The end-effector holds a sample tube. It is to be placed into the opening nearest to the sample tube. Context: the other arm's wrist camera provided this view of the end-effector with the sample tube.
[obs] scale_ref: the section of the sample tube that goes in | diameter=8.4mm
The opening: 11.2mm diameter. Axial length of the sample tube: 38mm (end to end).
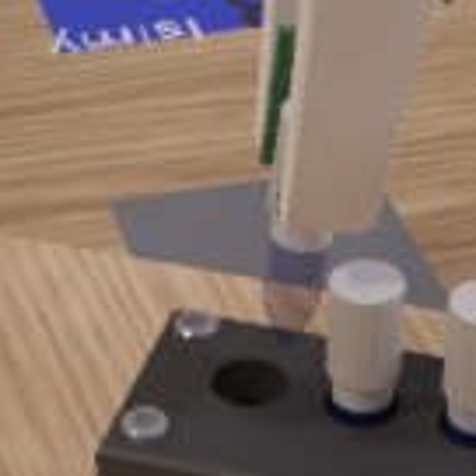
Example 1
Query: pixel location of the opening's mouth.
(249, 382)

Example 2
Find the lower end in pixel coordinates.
(283, 341)

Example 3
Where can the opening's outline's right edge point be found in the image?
(288, 382)

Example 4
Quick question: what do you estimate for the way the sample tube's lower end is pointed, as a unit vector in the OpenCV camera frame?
[-0.13, 0.83, 0.54]

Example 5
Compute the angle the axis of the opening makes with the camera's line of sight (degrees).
51 degrees

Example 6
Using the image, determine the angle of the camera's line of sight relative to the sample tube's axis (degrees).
54 degrees

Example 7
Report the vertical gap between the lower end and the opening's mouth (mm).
6.6 mm

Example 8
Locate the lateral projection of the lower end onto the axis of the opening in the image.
(249, 345)

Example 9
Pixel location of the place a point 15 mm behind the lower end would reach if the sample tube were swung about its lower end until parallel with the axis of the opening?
(284, 255)

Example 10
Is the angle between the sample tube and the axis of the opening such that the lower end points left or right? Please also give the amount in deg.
left, 7 degrees

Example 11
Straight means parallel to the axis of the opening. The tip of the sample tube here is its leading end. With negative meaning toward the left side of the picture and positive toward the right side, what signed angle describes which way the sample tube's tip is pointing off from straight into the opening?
-7°

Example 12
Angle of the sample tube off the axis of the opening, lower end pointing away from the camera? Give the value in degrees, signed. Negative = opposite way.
-1

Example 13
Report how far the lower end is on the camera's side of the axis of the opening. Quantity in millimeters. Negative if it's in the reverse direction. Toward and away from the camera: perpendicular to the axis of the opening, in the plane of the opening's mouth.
-1.0
